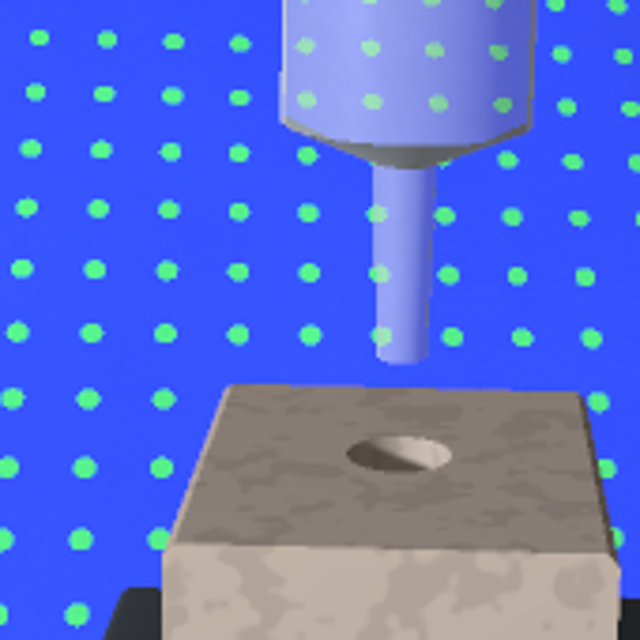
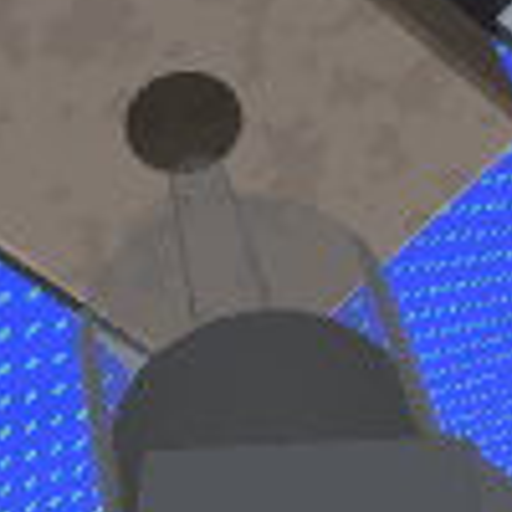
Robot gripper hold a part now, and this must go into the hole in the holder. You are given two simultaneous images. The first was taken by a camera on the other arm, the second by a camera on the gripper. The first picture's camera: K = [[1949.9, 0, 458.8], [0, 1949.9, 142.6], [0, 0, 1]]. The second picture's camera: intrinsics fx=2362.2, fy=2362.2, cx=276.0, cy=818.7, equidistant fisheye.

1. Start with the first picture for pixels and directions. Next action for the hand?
It's lined up and straight, so push it straight in.
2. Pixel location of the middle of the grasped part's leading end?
(401, 356)
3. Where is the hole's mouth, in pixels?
(399, 454)
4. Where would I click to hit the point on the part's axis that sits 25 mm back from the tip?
(409, 20)
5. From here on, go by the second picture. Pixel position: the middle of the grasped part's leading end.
(198, 180)
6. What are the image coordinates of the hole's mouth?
(183, 123)
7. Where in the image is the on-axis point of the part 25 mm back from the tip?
(255, 407)
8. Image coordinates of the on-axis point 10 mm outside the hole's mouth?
(202, 199)
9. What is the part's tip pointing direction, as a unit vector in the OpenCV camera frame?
[-0.15, -0.71, 0.69]
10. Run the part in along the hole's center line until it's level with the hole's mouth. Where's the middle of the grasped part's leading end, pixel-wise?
(183, 123)
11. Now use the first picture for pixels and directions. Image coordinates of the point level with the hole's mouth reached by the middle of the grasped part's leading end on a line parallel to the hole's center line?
(399, 454)
